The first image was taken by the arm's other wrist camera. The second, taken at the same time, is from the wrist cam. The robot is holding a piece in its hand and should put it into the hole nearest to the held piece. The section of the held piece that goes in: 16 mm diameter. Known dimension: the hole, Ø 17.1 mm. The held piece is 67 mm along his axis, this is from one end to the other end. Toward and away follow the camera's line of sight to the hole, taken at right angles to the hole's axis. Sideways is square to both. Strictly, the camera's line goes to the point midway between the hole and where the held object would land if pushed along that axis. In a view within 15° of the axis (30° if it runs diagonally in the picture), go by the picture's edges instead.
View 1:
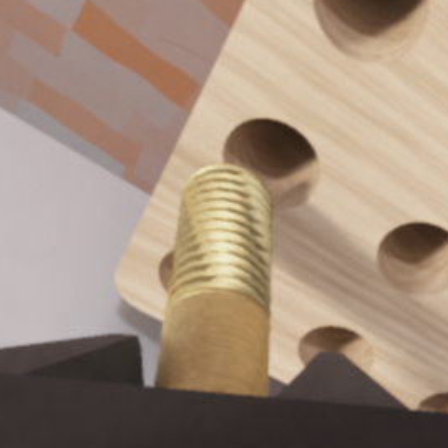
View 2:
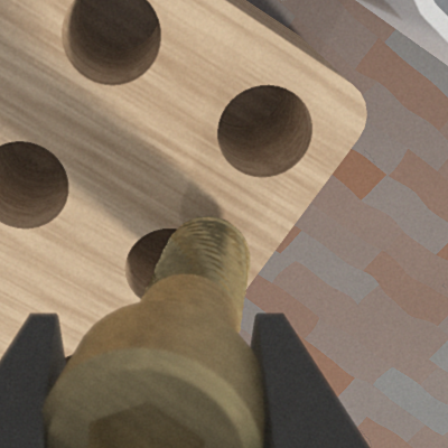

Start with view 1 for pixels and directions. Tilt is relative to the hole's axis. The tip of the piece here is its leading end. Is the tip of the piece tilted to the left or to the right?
The tip is tilted to the left.
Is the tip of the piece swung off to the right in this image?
No.
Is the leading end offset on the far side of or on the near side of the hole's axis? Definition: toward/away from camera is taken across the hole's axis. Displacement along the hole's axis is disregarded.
Far side
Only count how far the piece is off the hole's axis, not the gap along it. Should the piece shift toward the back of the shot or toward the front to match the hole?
Toward the front
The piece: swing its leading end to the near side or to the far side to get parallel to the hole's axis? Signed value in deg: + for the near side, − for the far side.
0
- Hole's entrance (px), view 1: [271, 165]
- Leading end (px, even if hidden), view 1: [229, 200]
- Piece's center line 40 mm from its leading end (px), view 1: [213, 375]
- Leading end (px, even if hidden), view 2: [208, 255]
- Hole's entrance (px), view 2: [169, 269]
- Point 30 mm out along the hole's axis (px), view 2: [172, 350]
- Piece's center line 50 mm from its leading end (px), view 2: [168, 385]
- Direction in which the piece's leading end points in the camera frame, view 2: [0.16, -0.30, 0.94]
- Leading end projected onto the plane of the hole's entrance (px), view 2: [207, 246]
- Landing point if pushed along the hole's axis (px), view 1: [234, 187]
